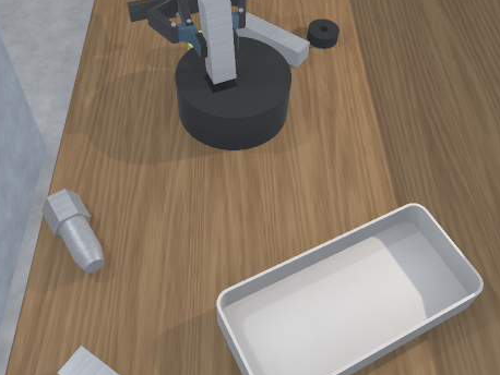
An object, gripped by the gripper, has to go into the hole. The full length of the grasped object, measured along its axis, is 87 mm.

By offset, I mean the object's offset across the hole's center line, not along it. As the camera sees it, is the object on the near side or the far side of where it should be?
the far side

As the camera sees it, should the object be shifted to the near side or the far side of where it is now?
the near side

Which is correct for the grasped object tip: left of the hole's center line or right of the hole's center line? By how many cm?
0.09 cm right

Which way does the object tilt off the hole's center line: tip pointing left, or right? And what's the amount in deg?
4° right

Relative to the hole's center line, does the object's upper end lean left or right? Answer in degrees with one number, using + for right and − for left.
-4

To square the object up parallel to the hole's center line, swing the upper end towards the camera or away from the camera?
Towards

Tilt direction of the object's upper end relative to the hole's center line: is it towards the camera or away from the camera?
Away
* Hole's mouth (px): (220,80)
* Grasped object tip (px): (221,74)
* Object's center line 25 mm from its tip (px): (219,53)
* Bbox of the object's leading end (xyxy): [206, 64, 236, 84]
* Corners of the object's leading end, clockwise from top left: (206,70), (228,64), (236,78), (214,84)
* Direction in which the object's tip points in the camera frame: [0.02, 0.69, 0.72]
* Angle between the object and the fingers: 85°
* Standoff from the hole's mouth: 0.43 cm
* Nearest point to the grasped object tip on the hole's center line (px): (220,77)
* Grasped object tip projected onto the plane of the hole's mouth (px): (221,77)
